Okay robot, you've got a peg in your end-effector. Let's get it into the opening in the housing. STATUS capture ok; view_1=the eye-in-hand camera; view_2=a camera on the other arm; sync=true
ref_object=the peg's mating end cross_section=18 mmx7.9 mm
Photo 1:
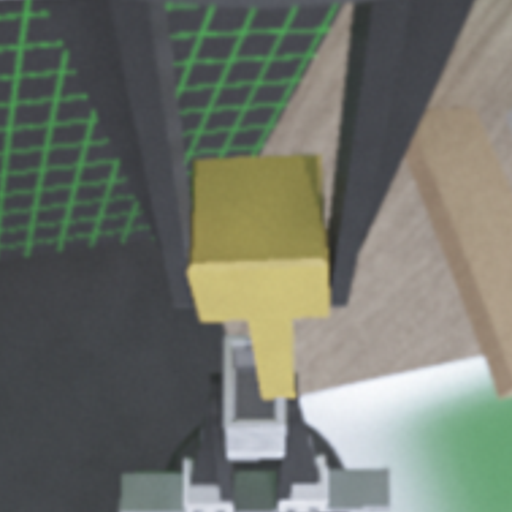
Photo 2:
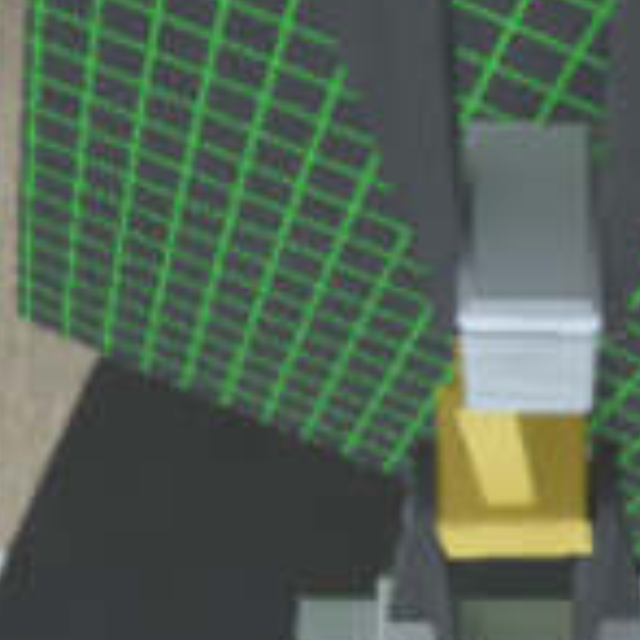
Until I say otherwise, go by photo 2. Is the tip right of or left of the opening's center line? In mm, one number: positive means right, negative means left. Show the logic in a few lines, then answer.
Tip at [484, 345], opening at [529, 320]
Gap along the axis ≈ 9.0 mm
Pushed straight in, it lands at [482, 316]
Its miss has a component of 46.6 px left
Scale that way ≈ 7.64 px/mm
Offset = 46.6 / 7.64 = 6.1 mm
So: -6.1
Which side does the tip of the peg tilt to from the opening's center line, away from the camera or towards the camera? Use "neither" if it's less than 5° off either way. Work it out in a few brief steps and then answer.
Tip at [484, 345]
50 mm back along its center line: [512, 456]
If it were straight, that would be at [490, 471]
The difference has a component of 14.4 px away from the camera
At about 5.59 px/mm, that's 14.4 / 5.59 = 2.6 mm
Its tail end leans asin(2.6 / 50) = 3° that way, so its tip points towards the camera
So: neither
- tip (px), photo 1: [278, 364]
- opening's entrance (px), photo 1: [253, 380]
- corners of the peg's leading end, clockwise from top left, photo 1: [262, 332], [293, 331], [294, 397], [262, 398]
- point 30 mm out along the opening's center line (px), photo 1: [253, 333]
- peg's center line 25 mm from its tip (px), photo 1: [271, 317]
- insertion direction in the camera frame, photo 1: [0.04, 0.42, 0.91]
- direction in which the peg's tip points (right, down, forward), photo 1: [0.11, 0.47, 0.88]
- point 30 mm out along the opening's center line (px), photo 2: [528, 408]
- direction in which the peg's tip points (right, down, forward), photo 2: [-0.10, -0.38, -0.92]
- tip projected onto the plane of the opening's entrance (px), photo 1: [277, 377]
